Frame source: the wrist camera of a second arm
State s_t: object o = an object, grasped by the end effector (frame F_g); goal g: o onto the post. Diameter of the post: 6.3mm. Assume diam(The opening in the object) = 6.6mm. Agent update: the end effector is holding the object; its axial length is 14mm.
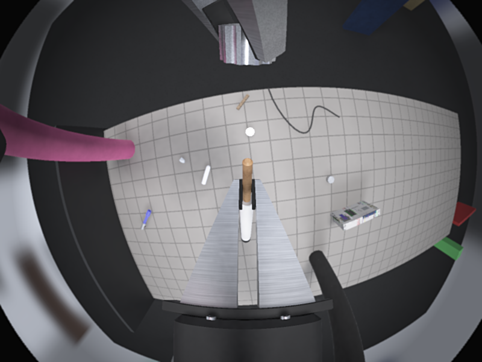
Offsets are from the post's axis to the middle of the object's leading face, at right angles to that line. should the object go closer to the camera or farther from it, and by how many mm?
closer to the camera, 3.2 mm
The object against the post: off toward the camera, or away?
away
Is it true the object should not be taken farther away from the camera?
Yes
